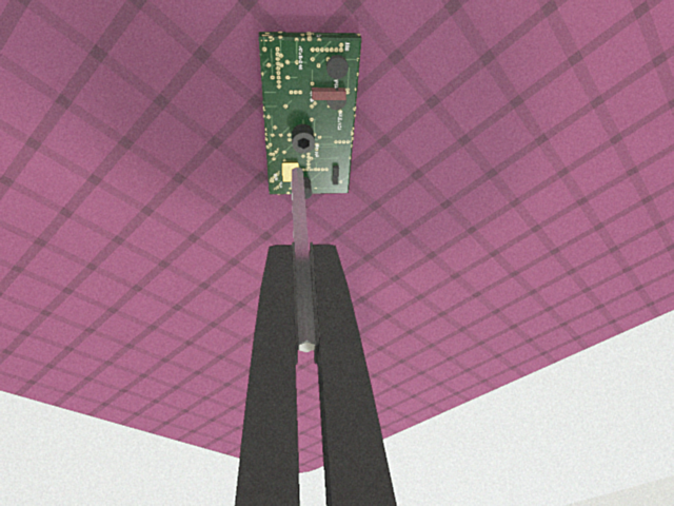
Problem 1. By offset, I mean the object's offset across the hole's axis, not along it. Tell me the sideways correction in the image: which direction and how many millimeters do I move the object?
Right, 2.8 mm
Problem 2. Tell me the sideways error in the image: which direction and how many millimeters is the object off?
Left, 2.8 mm
